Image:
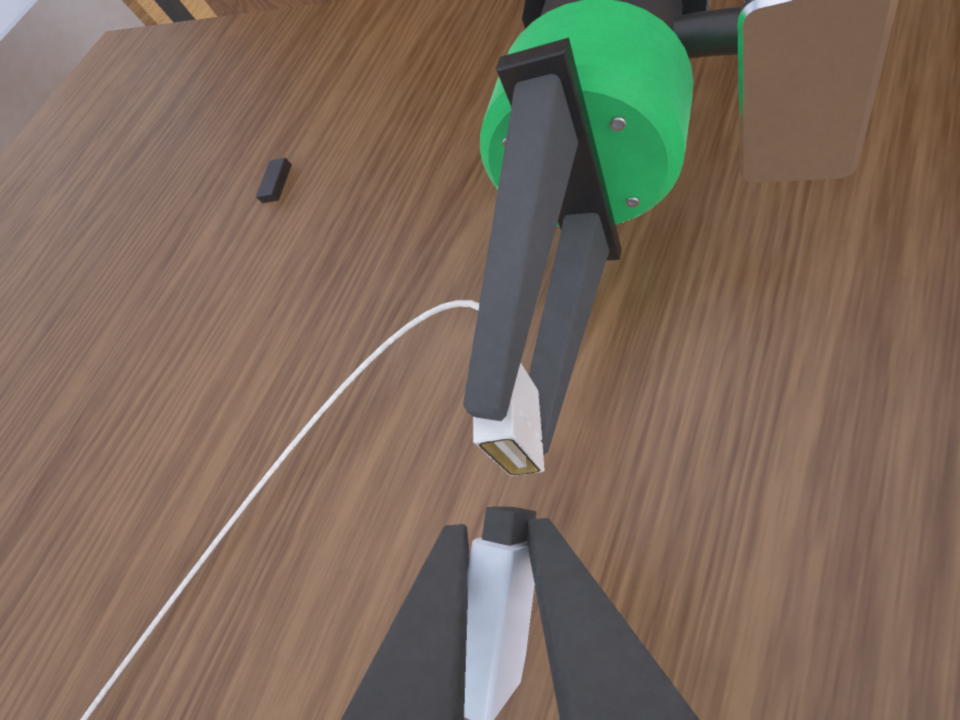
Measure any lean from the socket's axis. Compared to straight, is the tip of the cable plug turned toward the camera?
Yes
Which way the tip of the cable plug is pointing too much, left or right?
It points too much to the right.
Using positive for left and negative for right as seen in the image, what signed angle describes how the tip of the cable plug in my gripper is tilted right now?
-11°
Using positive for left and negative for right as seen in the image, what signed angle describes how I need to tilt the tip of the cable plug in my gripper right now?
11°
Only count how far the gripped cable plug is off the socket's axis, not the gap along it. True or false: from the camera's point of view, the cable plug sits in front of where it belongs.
False
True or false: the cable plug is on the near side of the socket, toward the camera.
False
